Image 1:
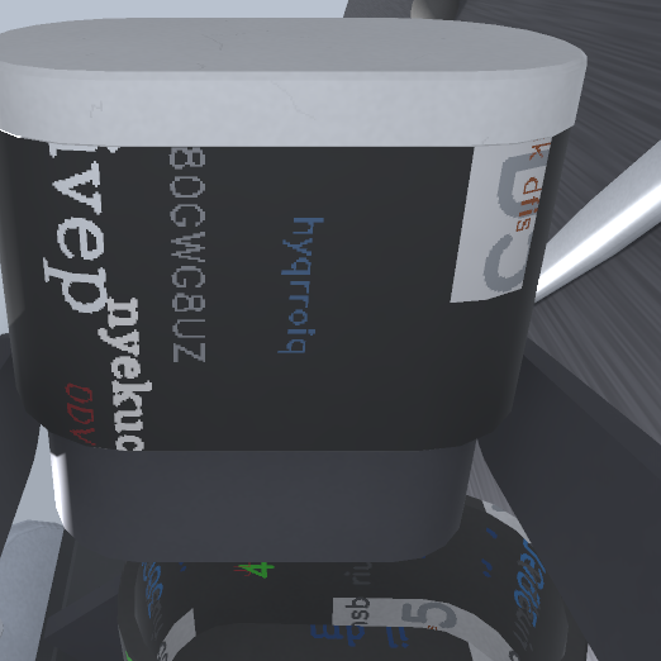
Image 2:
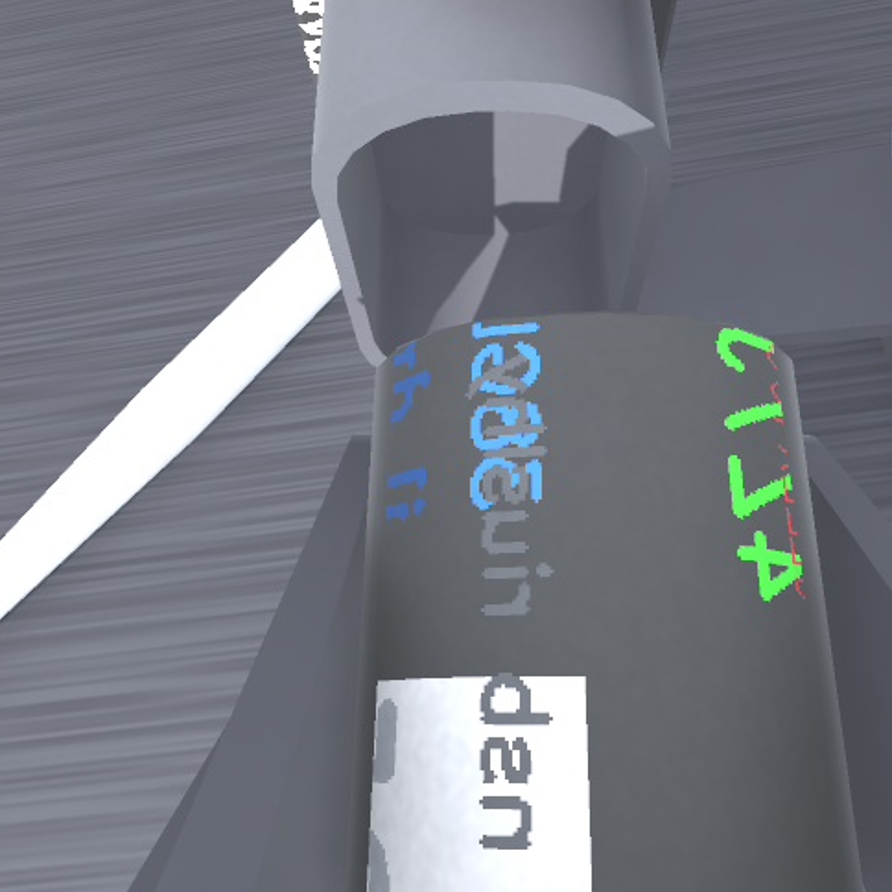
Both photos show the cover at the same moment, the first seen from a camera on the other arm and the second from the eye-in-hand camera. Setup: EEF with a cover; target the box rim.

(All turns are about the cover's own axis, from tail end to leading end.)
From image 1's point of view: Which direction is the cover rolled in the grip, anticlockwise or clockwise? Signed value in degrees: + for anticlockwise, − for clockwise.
-4.0
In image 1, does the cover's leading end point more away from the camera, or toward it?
toward
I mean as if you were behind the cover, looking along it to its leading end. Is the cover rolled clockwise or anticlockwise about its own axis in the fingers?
anticlockwise
